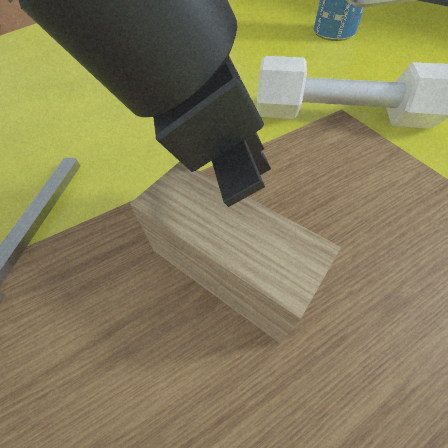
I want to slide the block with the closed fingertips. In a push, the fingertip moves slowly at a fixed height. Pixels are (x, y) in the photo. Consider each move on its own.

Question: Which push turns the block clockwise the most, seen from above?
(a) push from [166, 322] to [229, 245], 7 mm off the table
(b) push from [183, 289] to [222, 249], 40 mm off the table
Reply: (a)

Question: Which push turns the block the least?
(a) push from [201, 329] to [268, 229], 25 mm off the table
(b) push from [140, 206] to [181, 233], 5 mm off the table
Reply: (b)
